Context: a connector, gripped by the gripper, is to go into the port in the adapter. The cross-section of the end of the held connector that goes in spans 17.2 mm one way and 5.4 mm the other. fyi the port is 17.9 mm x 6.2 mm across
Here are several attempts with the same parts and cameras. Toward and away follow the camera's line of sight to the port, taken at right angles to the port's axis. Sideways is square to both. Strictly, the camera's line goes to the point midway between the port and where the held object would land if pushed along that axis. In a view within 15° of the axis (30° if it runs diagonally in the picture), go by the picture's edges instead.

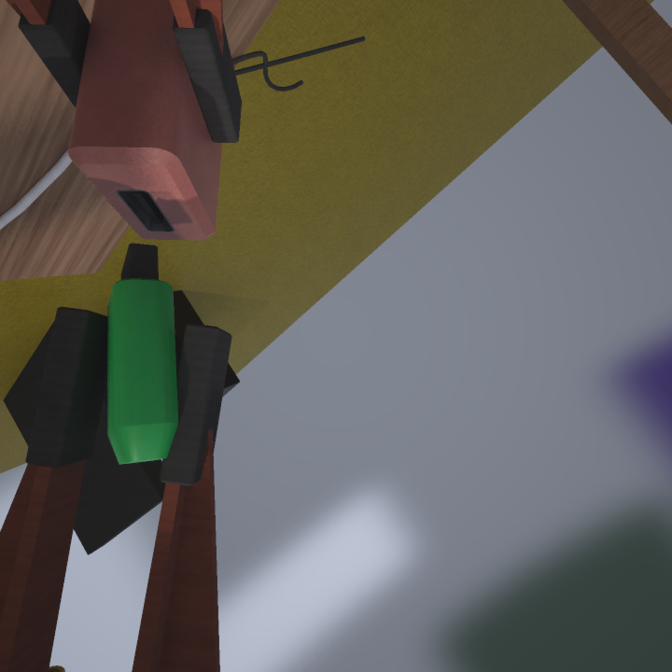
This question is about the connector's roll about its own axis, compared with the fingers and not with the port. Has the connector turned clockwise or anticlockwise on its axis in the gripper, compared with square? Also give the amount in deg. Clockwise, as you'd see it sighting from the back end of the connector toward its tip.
Clockwise, 28°
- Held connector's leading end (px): (138, 260)

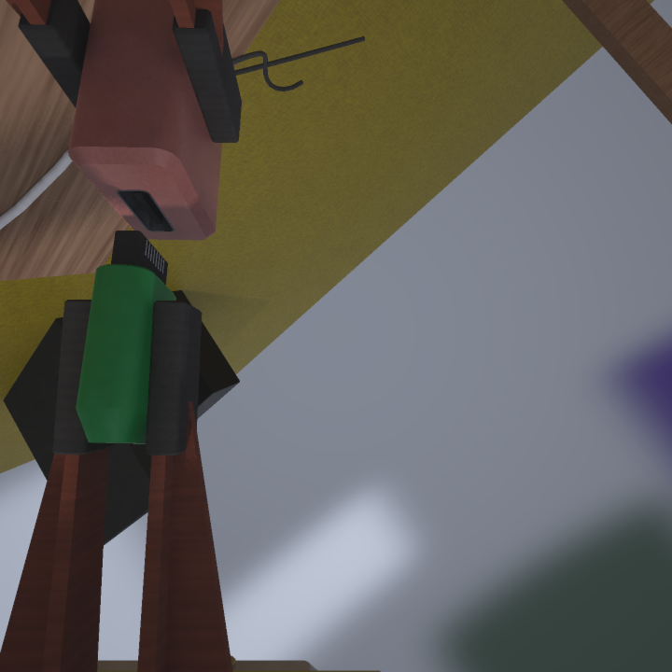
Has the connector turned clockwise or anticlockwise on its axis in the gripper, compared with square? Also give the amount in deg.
0°
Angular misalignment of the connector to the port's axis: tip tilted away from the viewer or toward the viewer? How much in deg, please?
0°
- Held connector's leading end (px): (143, 247)

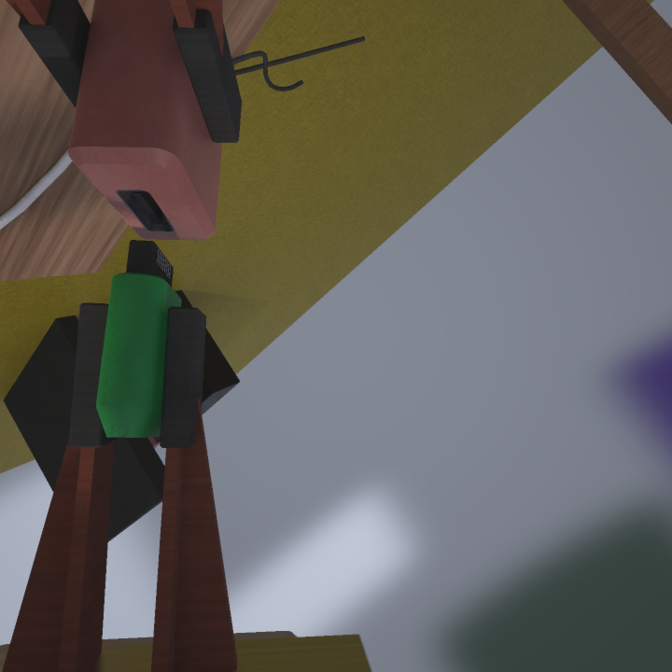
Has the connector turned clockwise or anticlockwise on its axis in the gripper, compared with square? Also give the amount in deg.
Anticlockwise, 3°
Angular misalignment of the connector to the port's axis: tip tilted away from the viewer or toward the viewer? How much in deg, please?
Toward, 2°
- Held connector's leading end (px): (153, 254)

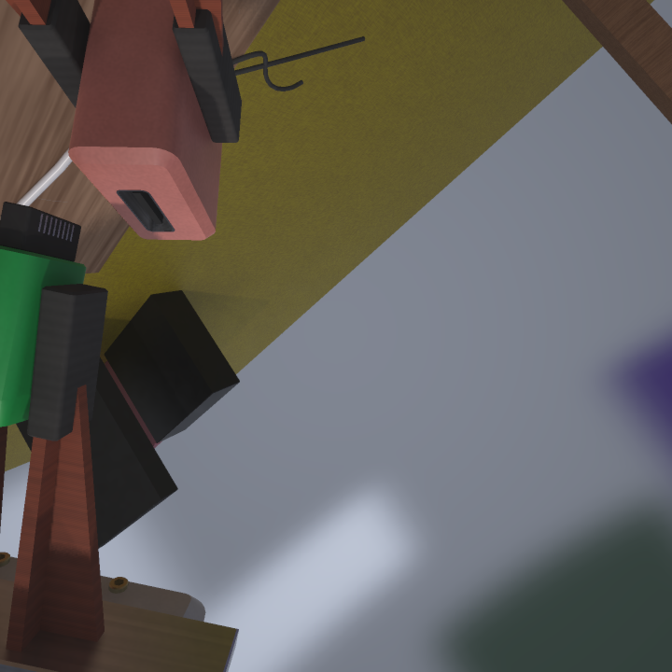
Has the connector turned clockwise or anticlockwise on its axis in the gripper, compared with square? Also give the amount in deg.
0°
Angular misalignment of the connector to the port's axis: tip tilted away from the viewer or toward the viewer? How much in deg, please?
Toward, 19°
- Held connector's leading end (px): (46, 214)

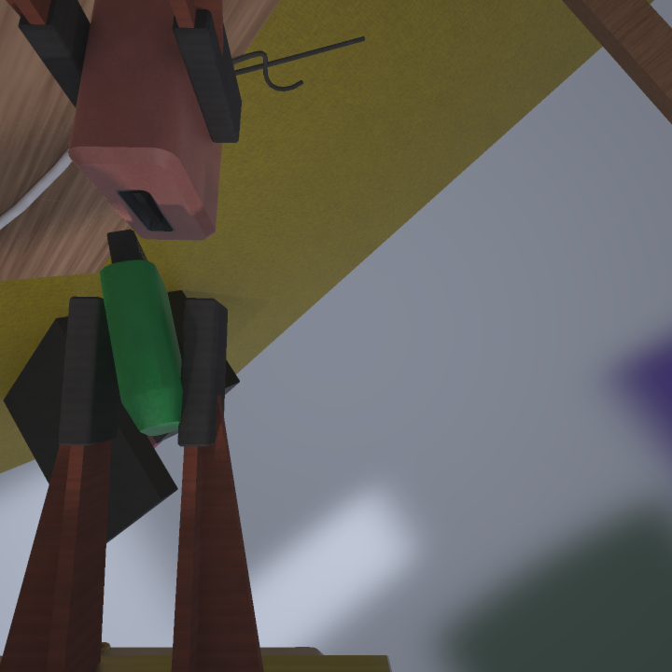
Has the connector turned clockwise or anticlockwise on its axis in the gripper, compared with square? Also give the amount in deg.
Clockwise, 9°
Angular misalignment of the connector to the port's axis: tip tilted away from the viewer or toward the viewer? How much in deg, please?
Away, 7°
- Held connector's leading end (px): (129, 249)

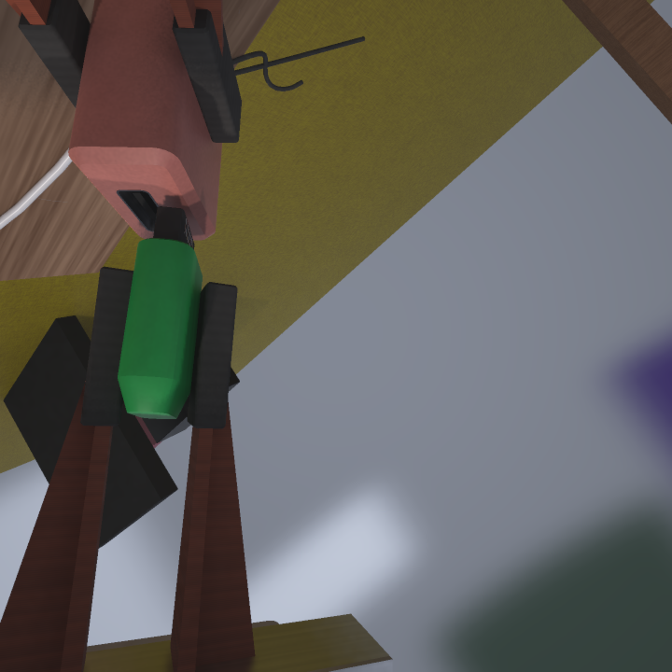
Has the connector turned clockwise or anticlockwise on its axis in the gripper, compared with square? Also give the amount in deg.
Anticlockwise, 15°
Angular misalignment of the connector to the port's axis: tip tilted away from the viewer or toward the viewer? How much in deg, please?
Away, 1°
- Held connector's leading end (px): (177, 226)

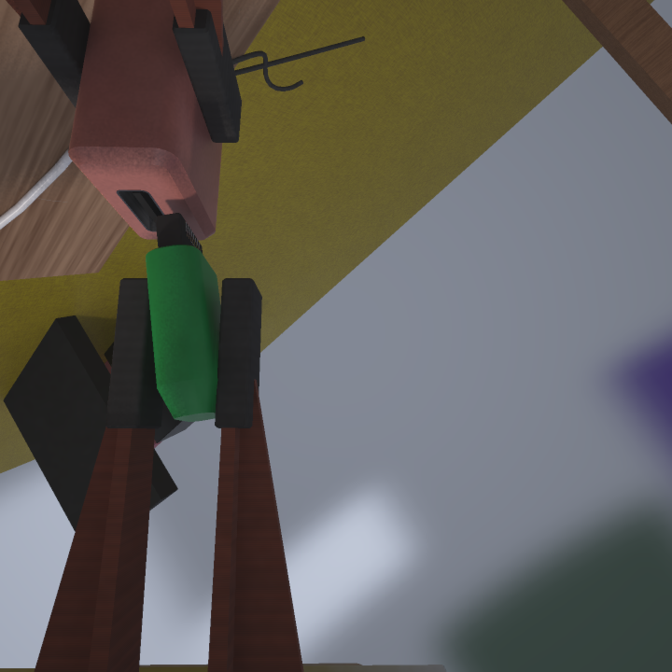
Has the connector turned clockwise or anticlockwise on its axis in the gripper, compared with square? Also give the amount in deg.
0°
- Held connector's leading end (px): (180, 232)
